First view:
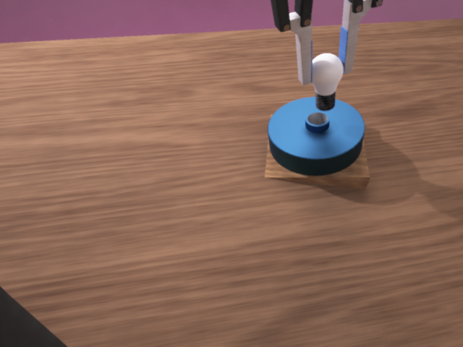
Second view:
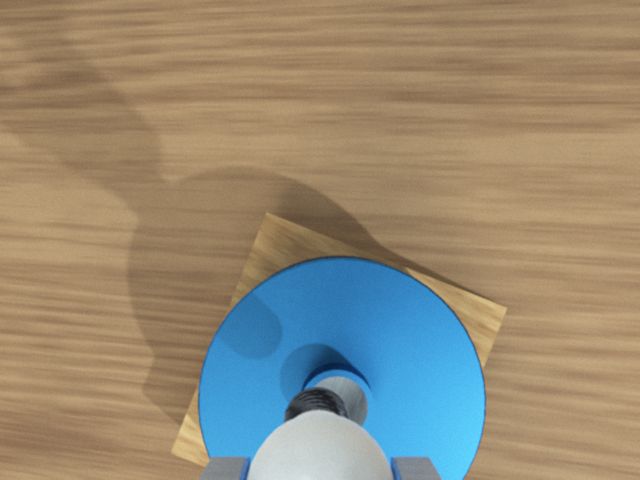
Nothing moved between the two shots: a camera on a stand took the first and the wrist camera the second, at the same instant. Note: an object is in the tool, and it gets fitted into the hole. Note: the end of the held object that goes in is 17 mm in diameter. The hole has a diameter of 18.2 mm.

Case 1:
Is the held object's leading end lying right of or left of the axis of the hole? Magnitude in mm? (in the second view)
Left, 5.7 mm
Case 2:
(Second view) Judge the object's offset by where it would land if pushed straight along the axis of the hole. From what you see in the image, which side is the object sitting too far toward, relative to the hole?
The left
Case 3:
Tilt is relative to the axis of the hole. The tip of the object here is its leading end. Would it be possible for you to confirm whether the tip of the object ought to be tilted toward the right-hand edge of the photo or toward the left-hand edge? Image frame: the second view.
It ought to be tilted toward the right-hand edge.
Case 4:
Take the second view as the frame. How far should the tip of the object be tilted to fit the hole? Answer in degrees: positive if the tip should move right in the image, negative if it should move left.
+1.5°
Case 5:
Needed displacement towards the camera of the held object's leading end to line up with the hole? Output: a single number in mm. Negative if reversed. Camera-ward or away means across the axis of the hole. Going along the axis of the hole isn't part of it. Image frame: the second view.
-3.0
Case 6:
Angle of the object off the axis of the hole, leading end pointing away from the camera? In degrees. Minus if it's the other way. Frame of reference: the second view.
-0.6
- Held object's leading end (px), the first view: (325, 105)
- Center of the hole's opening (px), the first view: (317, 118)
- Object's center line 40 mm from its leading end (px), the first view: (325, 65)
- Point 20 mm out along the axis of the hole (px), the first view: (318, 100)
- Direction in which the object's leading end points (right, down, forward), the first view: [0.18, 0.67, 0.72]
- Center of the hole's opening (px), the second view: (337, 407)
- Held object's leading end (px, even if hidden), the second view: (316, 417)
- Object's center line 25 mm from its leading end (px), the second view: (318, 466)
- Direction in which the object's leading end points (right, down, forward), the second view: [-0.03, -0.01, 1.00]
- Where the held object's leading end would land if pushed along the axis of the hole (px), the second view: (317, 398)
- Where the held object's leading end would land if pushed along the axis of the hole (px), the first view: (324, 118)
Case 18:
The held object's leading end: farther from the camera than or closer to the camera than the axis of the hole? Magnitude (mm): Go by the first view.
Closer, 0.1 mm
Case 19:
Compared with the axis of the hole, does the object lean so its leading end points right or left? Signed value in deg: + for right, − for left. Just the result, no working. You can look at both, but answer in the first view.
1.6
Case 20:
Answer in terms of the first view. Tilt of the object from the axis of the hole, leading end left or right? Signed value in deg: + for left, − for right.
-1.6
